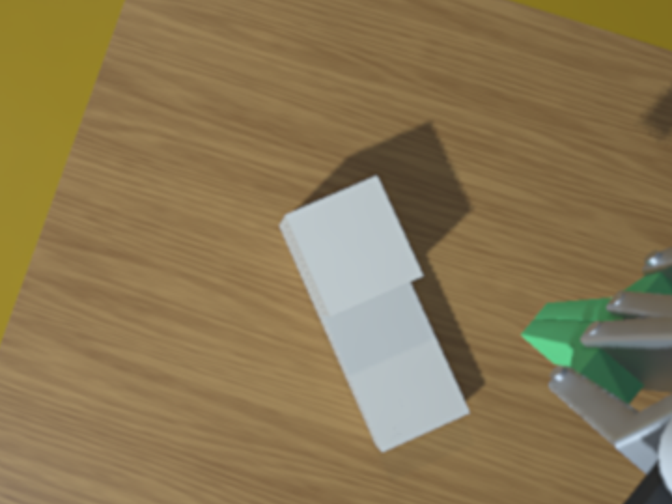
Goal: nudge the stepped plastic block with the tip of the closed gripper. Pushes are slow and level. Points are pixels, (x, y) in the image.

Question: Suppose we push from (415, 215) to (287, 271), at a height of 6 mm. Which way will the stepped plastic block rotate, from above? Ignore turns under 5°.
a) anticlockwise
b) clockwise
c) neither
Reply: a
